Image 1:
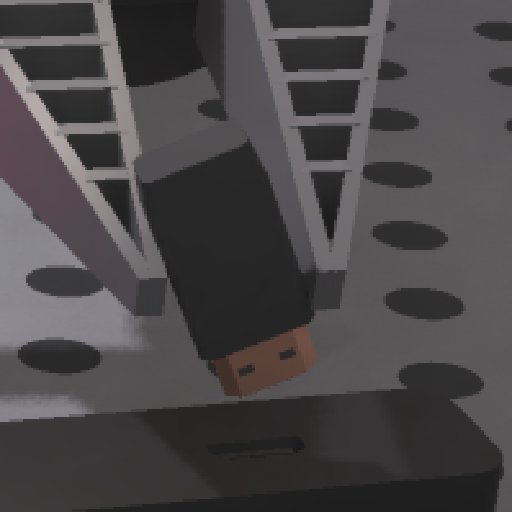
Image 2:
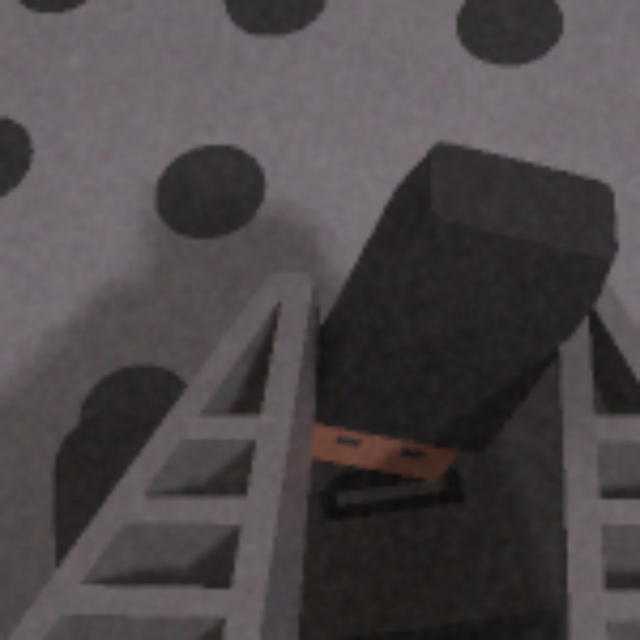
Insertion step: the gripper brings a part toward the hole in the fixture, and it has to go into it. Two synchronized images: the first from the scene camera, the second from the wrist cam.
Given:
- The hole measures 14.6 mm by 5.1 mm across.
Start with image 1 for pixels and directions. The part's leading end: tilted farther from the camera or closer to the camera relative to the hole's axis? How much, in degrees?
farther, 13°

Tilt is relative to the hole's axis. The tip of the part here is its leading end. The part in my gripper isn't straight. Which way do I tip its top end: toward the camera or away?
Away from the camera.

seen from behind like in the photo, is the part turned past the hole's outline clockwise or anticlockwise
clockwise

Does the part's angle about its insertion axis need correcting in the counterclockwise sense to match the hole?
Yes.

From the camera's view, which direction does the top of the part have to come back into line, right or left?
Right

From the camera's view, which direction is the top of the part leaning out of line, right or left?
Left
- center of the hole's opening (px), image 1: (257, 448)
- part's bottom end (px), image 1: (271, 377)
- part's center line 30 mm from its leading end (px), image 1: (210, 207)
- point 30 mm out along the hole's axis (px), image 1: (278, 255)
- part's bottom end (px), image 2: (367, 448)
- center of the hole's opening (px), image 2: (390, 489)
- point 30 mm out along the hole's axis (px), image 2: (356, 348)
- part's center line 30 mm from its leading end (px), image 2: (481, 269)
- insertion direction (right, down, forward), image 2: [0.03, 0.47, 0.88]
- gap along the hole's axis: 11 mm
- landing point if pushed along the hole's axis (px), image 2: (379, 494)
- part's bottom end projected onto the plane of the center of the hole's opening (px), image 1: (264, 446)

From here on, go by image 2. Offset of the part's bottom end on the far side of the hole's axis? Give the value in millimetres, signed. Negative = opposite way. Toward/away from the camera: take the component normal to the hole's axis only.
0

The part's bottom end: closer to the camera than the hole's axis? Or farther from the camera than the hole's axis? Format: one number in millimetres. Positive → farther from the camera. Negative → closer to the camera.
0
